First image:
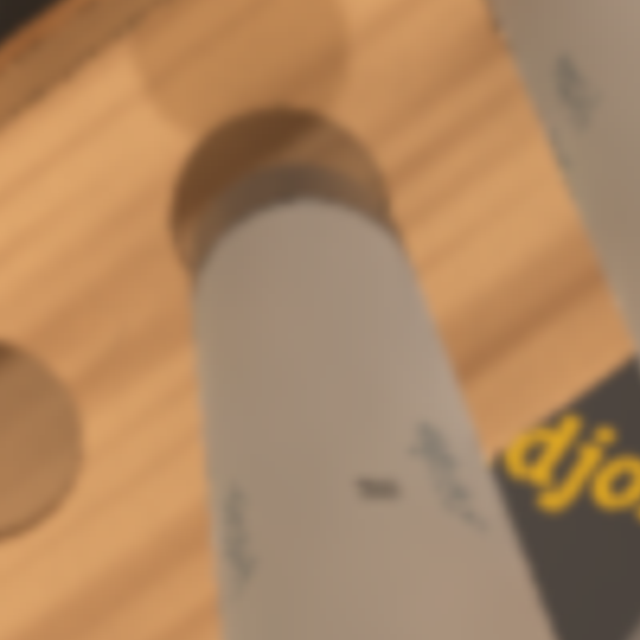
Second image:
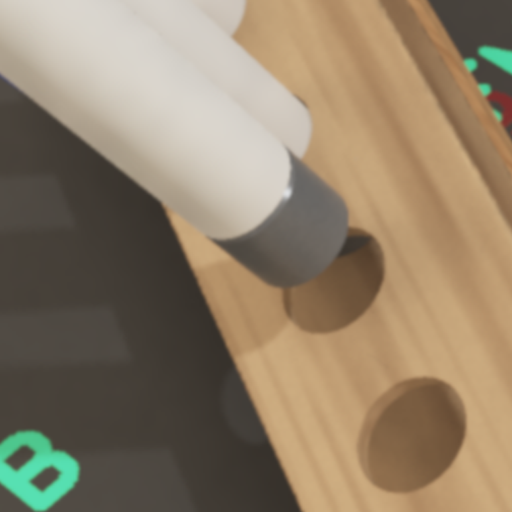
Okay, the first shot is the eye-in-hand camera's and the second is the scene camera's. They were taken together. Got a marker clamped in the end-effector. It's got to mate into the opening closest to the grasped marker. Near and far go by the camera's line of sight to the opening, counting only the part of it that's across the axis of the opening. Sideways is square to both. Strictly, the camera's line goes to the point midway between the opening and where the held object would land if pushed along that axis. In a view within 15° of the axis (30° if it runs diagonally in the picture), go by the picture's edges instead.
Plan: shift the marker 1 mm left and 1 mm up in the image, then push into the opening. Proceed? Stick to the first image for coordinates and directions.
No. Tilt the marker's tail end 2° down in the image, pivoting on its leading end. Then make that move, and push it straight in.
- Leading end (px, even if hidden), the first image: (296, 267)
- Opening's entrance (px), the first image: (279, 214)
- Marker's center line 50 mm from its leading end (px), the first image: (345, 476)
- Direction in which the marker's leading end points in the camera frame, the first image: [0.03, -0.17, 0.98]
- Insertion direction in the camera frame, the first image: [0.05, -0.21, 0.98]
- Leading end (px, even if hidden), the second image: (303, 239)
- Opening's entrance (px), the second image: (333, 279)
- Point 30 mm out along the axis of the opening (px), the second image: (199, 168)
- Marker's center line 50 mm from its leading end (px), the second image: (43, 21)
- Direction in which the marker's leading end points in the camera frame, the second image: [0.43, 0.48, 0.76]
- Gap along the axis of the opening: 10 mm
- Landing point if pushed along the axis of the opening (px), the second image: (343, 273)
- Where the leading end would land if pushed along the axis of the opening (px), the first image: (292, 231)
